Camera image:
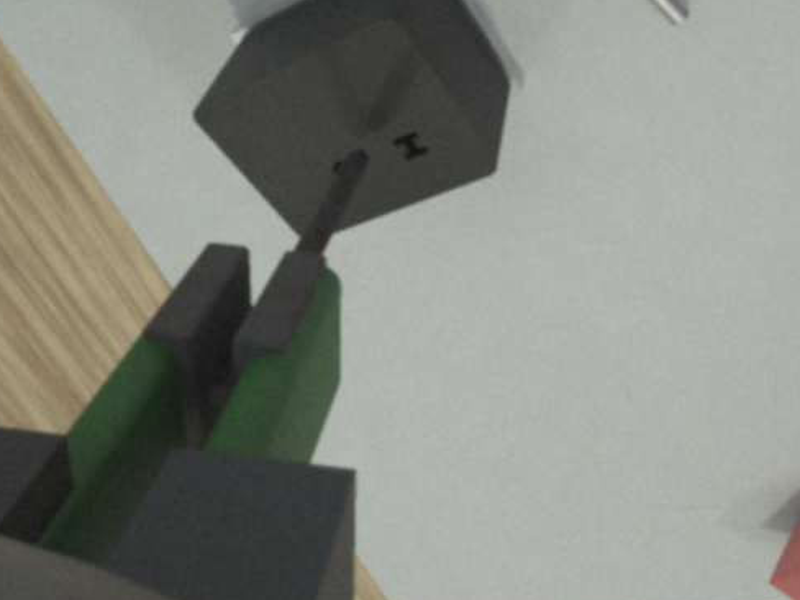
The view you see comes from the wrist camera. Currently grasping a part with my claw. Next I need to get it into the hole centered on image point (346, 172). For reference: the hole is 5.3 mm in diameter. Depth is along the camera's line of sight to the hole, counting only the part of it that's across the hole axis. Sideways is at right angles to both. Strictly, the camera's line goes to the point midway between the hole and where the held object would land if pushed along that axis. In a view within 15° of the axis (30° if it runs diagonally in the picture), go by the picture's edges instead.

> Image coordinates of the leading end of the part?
[360, 154]
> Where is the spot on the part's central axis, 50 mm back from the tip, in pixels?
[280, 303]
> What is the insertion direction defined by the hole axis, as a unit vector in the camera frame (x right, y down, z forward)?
[0.10, -0.59, 0.80]
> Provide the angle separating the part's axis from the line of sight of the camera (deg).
28.5°
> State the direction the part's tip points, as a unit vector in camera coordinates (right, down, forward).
[0.08, -0.39, 0.92]
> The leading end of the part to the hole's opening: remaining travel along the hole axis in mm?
4.3 mm
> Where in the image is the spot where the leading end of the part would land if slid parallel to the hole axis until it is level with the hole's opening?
[365, 141]
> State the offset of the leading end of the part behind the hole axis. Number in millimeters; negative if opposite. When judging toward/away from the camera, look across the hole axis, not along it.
-9.5
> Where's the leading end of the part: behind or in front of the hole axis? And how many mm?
In front, 9.5 mm
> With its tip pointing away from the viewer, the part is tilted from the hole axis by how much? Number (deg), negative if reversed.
+13.0
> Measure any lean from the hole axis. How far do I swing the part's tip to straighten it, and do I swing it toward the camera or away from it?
13.0°, toward the camera
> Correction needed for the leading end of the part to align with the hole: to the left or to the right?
Left
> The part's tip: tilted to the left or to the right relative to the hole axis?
Right
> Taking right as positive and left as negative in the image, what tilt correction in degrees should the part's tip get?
-3.7°
